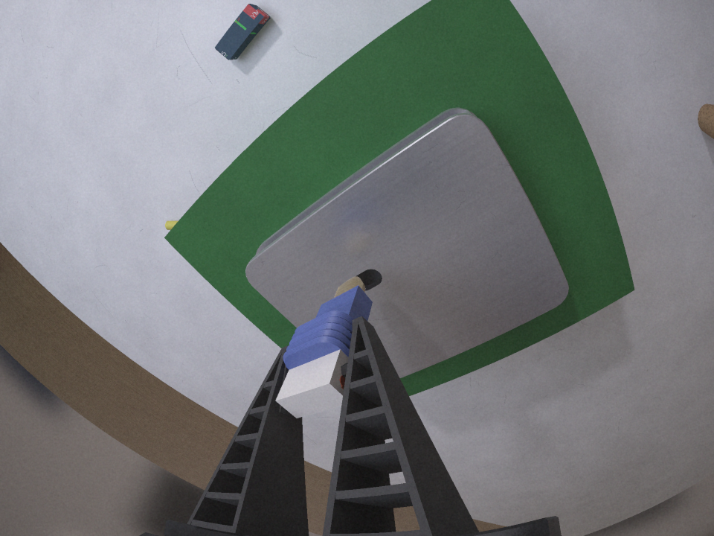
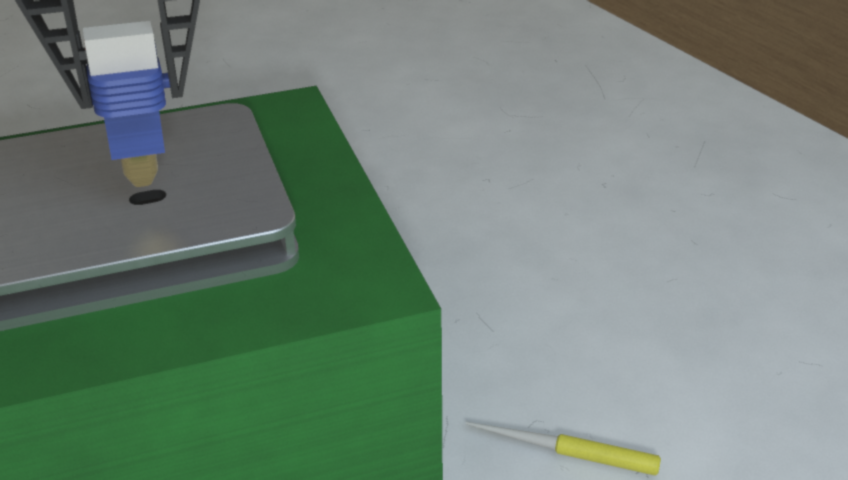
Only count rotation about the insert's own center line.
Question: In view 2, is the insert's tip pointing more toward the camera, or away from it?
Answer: Away
